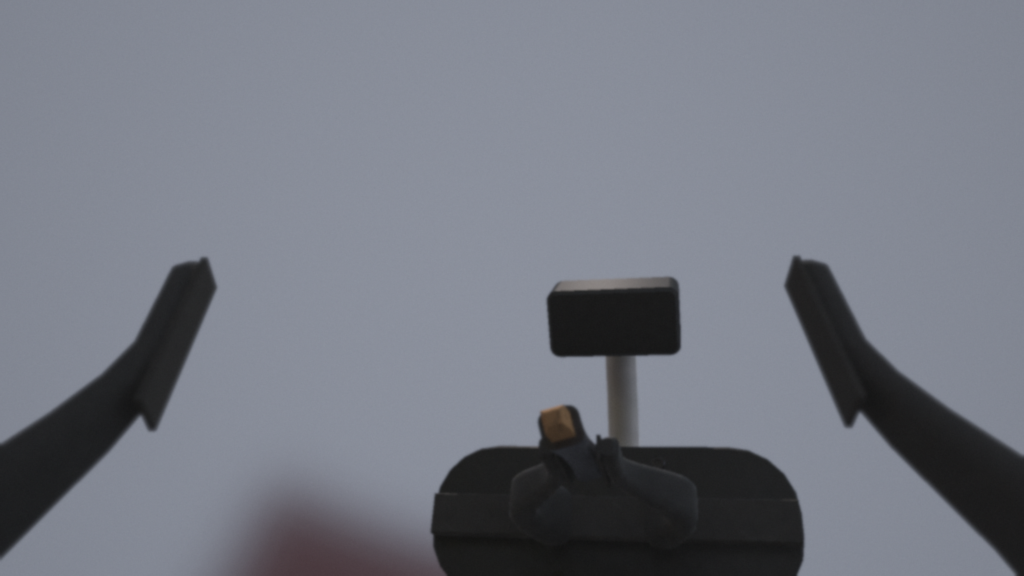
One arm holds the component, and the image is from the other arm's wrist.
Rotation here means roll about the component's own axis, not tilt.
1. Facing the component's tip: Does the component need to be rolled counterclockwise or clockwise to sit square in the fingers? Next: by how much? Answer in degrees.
16 deg clockwise
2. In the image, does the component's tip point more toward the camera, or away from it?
toward
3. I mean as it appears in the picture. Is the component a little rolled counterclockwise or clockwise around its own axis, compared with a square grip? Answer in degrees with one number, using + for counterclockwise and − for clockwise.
16
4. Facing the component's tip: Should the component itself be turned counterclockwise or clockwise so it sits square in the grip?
clockwise
